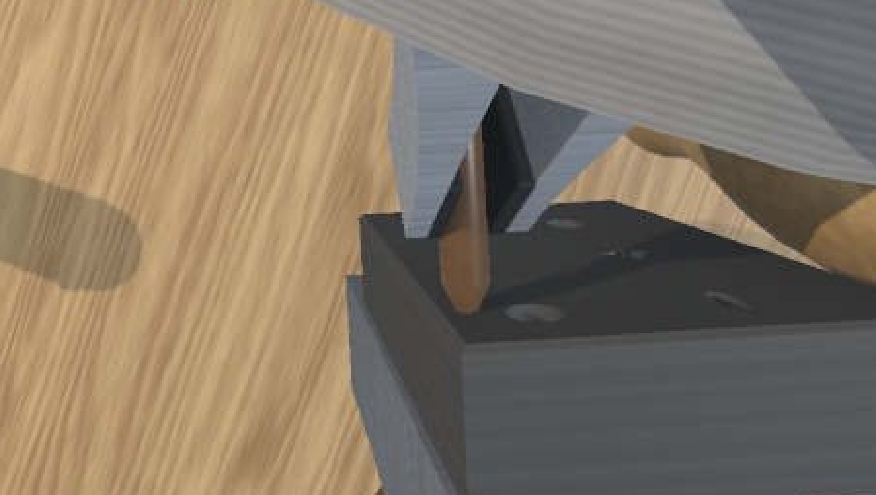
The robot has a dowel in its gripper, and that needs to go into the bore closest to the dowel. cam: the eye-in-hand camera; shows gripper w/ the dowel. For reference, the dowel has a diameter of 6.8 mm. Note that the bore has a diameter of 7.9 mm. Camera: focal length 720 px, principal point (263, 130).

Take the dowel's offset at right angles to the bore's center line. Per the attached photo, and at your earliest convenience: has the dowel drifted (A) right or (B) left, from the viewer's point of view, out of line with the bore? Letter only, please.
B
